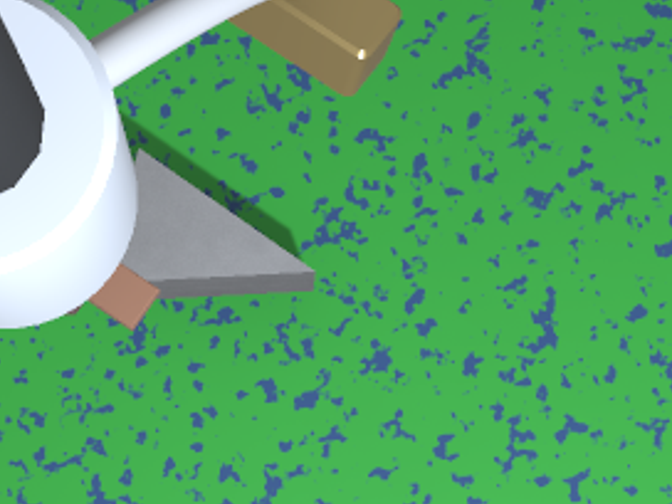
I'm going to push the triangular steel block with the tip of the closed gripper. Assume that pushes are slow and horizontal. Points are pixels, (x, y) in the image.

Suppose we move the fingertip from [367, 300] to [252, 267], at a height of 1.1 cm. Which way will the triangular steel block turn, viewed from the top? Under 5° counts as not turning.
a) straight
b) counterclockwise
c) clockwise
a

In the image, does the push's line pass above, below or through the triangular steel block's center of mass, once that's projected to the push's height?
Through it

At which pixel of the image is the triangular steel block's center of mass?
[186, 245]

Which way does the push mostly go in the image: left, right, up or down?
left
